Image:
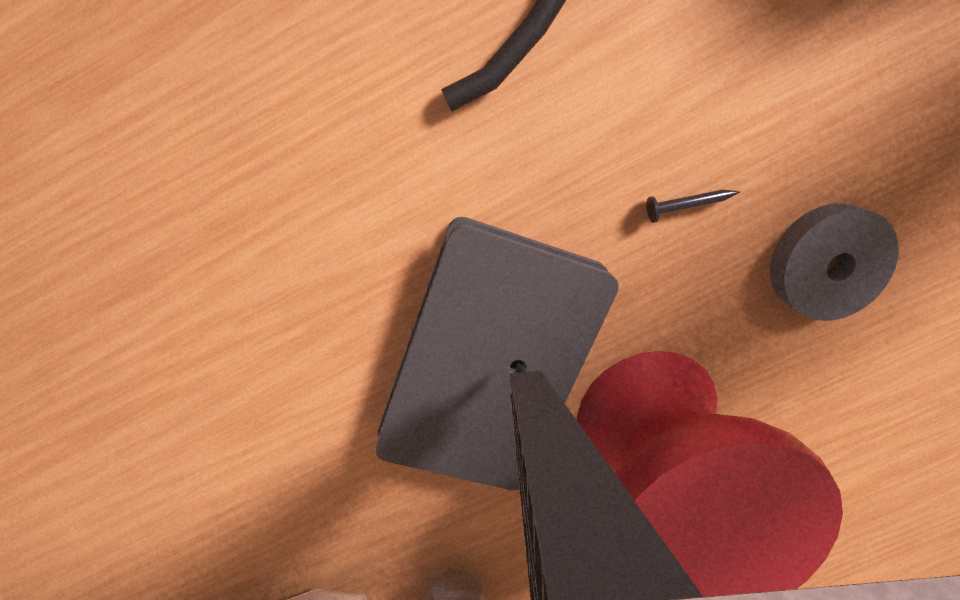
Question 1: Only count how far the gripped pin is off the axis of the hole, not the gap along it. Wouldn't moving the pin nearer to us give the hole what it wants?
No
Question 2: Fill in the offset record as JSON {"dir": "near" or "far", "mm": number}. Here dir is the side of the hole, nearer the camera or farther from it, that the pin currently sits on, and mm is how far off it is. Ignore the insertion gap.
{"dir": "near", "mm": 5.3}
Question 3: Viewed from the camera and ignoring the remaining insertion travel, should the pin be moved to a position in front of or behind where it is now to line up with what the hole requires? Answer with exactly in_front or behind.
behind
